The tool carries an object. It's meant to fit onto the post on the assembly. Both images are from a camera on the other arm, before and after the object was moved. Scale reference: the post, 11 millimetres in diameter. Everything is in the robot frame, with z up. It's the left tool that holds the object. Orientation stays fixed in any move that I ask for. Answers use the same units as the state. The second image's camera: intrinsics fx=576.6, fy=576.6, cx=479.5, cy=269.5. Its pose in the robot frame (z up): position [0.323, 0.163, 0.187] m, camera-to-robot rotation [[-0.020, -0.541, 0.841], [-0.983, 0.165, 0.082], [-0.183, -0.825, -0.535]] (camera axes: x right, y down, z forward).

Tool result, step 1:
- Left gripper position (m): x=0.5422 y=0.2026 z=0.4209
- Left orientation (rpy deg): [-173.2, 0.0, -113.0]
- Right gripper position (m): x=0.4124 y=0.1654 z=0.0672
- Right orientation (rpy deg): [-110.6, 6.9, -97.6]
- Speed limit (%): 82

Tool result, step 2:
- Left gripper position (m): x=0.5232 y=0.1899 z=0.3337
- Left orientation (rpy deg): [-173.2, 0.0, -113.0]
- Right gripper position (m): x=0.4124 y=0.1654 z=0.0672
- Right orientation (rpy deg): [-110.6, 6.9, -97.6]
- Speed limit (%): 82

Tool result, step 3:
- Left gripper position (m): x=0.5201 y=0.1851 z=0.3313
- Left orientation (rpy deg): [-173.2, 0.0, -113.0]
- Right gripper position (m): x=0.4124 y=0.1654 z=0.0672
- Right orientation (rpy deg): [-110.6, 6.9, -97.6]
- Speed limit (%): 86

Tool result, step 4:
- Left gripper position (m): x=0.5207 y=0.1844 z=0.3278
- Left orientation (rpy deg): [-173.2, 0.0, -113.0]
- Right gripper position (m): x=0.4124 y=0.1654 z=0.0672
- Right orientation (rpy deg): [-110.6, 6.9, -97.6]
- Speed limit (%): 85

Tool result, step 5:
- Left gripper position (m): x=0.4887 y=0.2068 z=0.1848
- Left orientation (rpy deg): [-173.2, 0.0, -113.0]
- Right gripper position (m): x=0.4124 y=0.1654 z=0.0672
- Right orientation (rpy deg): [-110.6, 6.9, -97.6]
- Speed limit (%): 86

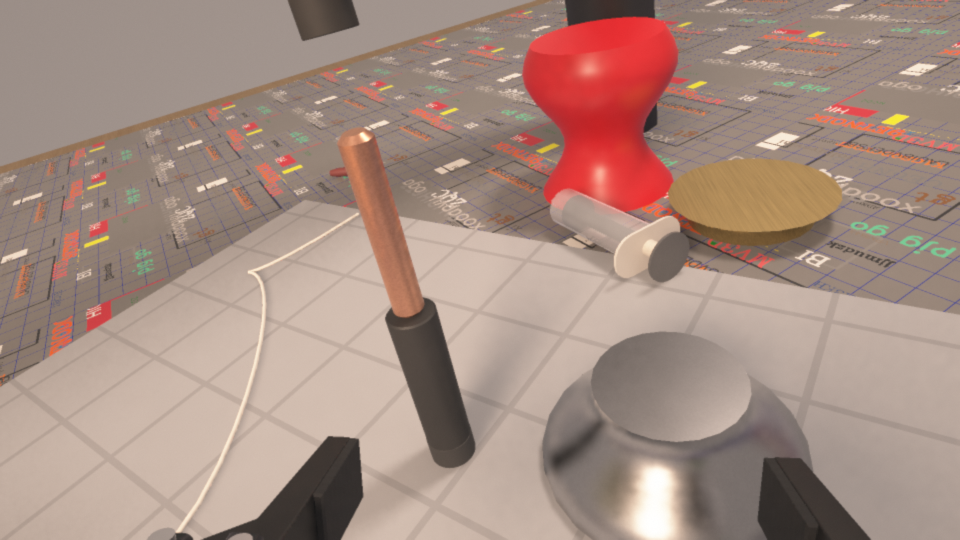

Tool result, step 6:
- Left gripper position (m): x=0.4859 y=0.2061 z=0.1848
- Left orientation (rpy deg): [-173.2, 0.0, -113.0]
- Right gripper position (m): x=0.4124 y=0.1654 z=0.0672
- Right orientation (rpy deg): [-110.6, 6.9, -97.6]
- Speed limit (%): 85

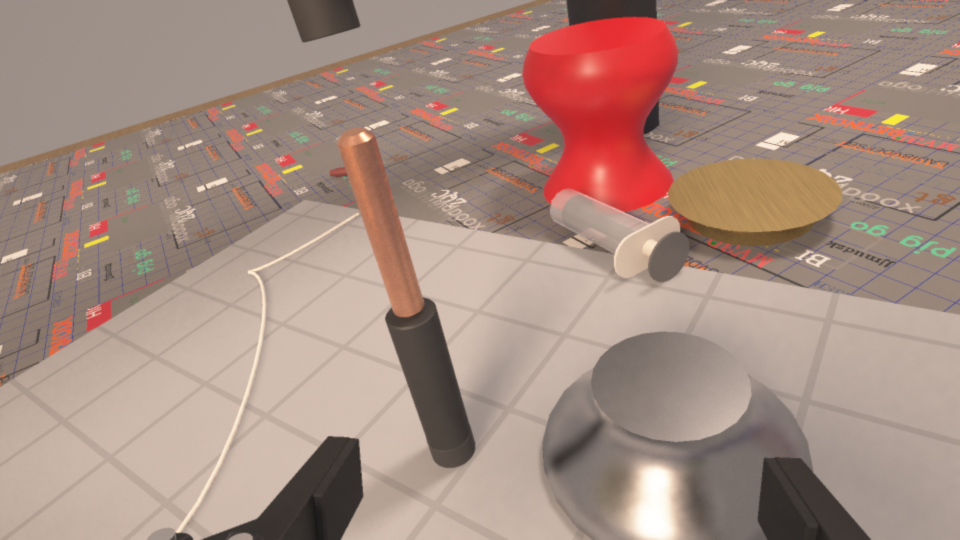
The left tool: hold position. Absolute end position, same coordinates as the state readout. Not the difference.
x=0.4859 y=0.2061 z=0.1848
